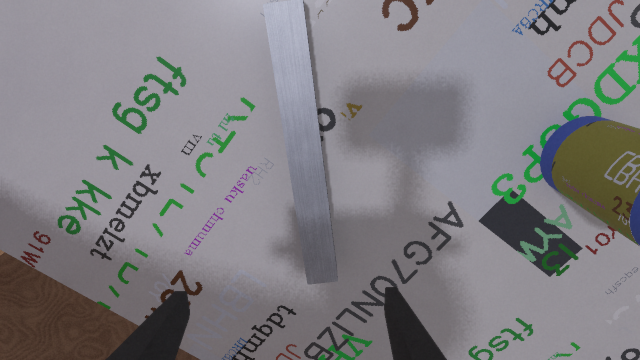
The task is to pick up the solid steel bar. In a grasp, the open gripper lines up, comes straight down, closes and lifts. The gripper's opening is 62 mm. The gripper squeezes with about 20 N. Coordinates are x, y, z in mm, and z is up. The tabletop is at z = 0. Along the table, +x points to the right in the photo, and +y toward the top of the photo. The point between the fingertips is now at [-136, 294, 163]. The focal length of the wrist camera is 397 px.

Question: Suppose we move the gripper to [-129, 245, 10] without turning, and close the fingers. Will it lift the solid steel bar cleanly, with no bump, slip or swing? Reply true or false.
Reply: false

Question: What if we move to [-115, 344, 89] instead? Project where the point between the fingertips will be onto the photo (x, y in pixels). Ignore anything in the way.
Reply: [342, 100]

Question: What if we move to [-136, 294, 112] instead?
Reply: [294, 225]

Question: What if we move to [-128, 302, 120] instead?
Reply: [311, 217]

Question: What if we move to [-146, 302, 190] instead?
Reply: [235, 342]

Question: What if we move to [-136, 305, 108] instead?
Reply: [294, 198]

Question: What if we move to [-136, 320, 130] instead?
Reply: [290, 186]
